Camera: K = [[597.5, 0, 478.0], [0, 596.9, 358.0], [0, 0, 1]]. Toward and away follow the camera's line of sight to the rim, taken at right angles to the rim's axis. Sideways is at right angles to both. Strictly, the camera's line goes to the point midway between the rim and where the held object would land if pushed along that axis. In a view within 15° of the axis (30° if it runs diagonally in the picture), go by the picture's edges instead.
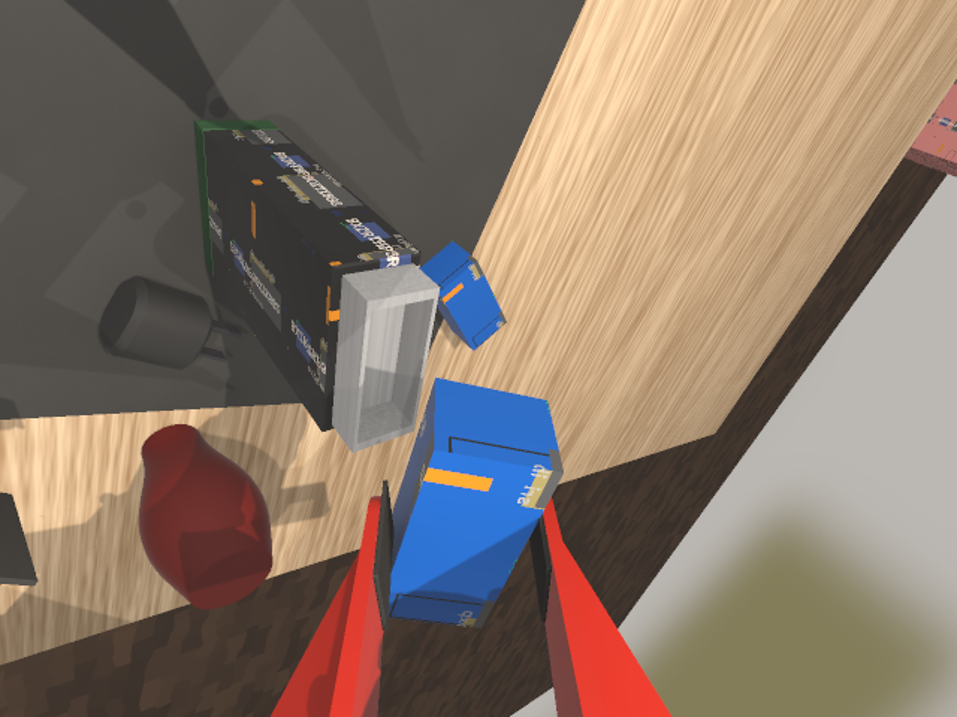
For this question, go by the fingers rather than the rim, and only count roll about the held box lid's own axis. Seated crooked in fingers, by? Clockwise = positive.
+17°

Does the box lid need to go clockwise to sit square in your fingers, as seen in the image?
No

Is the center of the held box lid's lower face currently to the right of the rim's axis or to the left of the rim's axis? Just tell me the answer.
left

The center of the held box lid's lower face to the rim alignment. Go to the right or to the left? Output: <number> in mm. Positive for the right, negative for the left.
4

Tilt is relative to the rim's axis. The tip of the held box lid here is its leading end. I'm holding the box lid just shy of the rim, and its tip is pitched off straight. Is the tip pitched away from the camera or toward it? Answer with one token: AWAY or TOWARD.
AWAY

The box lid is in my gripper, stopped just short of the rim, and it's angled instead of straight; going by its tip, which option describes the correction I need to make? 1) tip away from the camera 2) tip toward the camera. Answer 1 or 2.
2

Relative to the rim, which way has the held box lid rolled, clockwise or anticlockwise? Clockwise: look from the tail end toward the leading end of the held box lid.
clockwise

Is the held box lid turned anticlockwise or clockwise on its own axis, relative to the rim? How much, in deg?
6° clockwise

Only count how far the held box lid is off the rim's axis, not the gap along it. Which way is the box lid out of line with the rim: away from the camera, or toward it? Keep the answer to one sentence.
It is out of line away from the camera.

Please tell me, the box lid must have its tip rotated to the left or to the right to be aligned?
To the left.

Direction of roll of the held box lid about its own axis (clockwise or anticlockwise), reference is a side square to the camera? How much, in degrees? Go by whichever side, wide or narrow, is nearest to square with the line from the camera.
17° clockwise

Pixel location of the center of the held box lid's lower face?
[458, 474]

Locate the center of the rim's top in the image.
[393, 374]

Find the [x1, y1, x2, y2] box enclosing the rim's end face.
[352, 287, 440, 453]

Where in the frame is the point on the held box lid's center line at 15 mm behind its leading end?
[460, 525]

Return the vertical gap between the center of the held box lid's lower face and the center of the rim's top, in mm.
32

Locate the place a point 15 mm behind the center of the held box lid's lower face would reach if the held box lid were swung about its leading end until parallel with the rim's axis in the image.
[496, 519]
